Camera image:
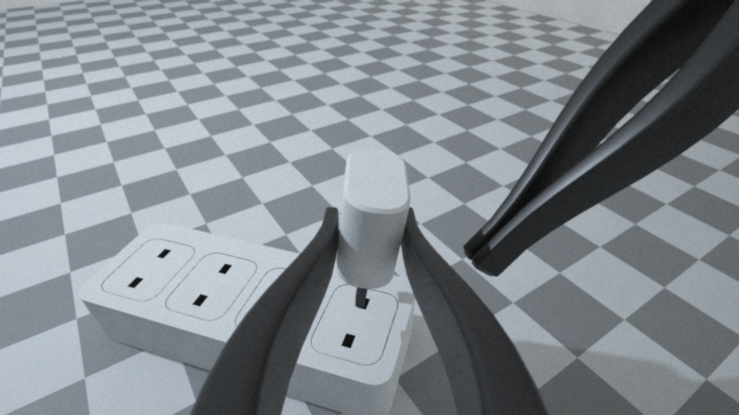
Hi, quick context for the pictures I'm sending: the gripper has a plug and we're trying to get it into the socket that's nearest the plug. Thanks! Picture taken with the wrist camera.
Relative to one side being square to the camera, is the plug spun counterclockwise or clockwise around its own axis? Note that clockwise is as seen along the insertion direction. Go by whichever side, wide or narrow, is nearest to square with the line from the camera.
counterclockwise
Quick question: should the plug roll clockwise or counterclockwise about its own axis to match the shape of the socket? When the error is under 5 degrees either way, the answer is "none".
clockwise
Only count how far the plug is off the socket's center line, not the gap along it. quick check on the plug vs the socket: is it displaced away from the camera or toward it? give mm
away from the camera, 8.1 mm
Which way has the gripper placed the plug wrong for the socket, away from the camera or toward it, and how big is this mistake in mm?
Away from the camera, 8.1 mm.
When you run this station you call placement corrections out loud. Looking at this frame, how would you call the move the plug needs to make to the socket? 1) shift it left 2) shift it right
1
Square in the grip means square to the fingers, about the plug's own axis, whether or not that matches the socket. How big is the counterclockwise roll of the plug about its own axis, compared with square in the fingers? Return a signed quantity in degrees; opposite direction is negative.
0
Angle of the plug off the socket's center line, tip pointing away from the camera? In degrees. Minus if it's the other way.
0
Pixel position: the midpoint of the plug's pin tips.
[360, 282]
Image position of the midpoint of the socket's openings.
[356, 321]
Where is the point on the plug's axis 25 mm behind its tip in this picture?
[366, 242]
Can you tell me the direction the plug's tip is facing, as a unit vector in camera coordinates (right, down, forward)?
[-0.12, 0.79, 0.61]
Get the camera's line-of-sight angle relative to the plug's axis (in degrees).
42 degrees
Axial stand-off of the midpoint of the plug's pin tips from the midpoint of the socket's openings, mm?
17.2 mm
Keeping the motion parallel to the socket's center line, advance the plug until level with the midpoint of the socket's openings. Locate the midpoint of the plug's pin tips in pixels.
[360, 307]
